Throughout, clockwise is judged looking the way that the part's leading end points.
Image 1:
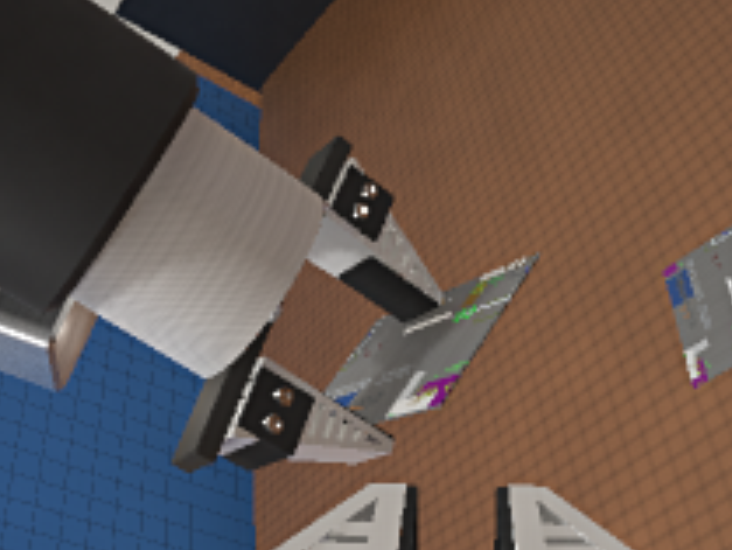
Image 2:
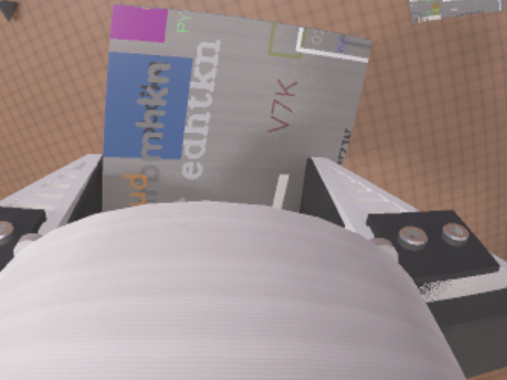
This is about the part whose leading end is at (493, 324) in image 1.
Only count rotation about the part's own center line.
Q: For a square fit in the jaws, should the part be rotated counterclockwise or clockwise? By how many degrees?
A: 12.5° clockwise

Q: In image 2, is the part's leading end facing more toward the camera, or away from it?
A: Away

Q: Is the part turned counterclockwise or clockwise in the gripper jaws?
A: Counterclockwise
